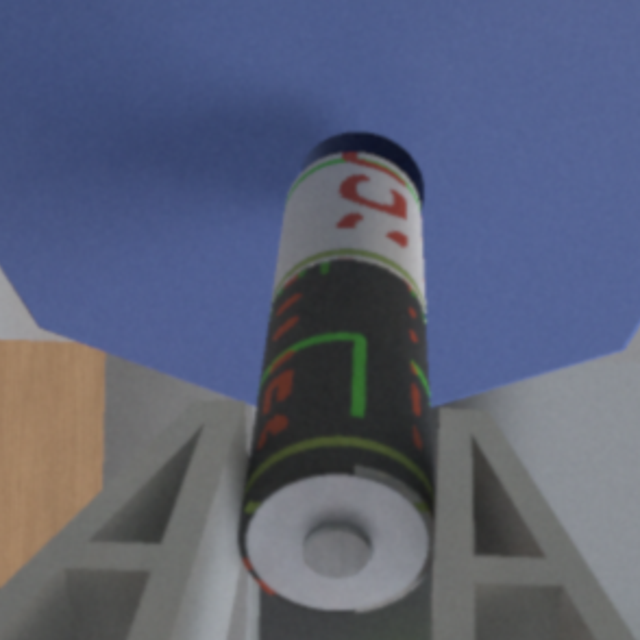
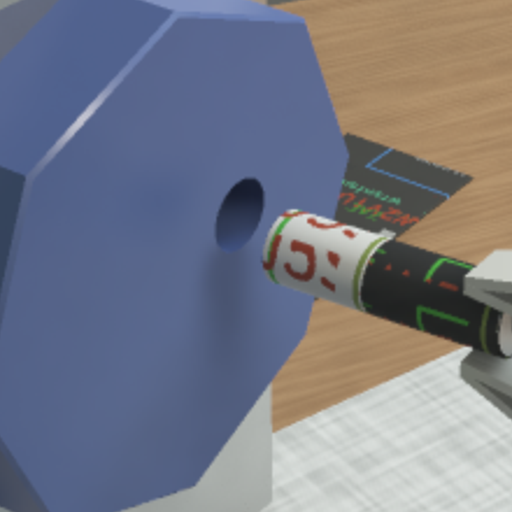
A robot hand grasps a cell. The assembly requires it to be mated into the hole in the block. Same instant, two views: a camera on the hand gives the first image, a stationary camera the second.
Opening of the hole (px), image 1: [360, 190]
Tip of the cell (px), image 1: [353, 212]
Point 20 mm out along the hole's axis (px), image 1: [350, 256]
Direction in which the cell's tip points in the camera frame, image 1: [-0.04, -0.53, 0.84]
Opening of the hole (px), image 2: [240, 214]
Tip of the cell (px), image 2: [284, 245]
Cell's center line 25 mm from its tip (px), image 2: [371, 273]
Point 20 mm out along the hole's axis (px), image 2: [306, 239]
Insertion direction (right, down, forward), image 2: [-0.88, -0.28, 0.38]
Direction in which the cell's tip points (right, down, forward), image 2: [-0.88, -0.23, 0.41]
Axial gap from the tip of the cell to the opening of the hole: 17.6 mm
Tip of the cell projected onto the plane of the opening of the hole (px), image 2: [226, 223]
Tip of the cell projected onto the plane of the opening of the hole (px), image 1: [362, 157]

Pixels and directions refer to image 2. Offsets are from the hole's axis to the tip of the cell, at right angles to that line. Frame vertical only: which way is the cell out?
Toward the bottom

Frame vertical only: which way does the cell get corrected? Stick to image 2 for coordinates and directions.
Toward the top

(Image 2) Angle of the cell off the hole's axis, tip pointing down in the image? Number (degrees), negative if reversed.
+3

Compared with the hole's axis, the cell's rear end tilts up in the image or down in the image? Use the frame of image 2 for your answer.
Up

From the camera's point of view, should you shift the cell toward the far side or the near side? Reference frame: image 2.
The far side

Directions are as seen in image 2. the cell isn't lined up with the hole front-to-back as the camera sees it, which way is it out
forward, toward the camera

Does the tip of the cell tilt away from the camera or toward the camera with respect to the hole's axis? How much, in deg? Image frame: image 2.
2° away

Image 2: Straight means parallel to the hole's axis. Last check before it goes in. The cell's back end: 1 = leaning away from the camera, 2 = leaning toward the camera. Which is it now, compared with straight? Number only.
2
